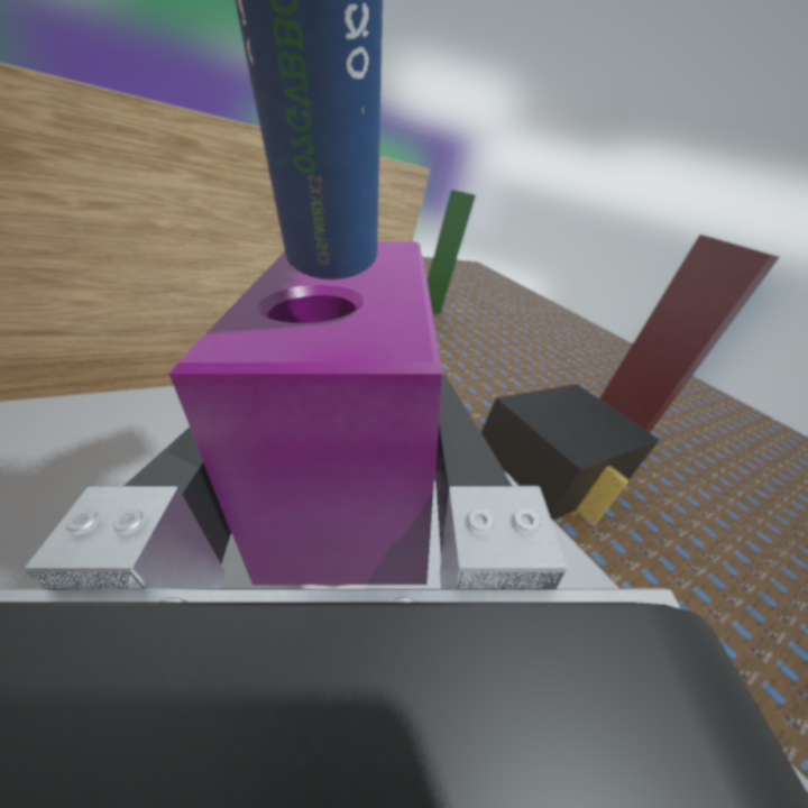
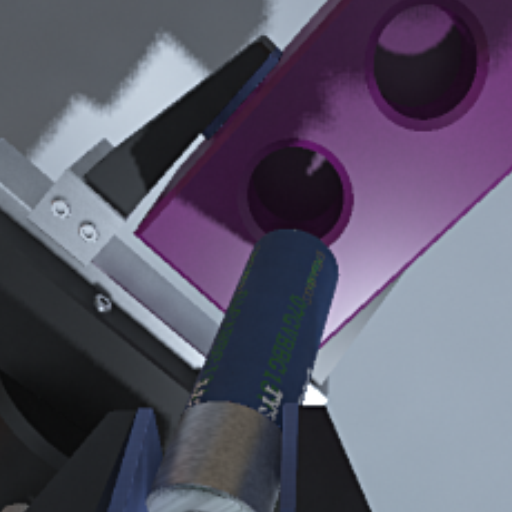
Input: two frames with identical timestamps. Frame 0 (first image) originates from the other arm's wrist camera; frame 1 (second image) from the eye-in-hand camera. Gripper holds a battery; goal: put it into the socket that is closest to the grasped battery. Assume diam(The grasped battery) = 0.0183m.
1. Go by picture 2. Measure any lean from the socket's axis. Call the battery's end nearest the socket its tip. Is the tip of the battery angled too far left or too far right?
Too far right

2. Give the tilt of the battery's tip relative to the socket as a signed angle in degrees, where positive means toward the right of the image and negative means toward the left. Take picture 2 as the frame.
+10°

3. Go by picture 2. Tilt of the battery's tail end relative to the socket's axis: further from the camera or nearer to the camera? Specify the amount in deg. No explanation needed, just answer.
further, 18°

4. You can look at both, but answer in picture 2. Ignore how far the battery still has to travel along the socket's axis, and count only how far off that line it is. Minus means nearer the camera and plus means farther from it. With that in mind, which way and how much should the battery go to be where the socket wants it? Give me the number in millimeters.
-10.3 mm

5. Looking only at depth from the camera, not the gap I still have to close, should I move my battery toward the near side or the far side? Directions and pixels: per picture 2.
Toward the near side.
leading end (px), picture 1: (332, 252)
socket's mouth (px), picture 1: (311, 302)
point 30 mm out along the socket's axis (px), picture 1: (291, 151)
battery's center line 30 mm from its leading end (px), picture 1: (315, 59)
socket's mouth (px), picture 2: (295, 199)
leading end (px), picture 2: (294, 267)
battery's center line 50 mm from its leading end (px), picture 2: (230, 449)
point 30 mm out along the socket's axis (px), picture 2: (292, 241)
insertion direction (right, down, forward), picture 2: [-0.04, -0.51, 0.86]
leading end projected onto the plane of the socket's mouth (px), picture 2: (295, 248)
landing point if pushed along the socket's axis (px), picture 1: (338, 314)
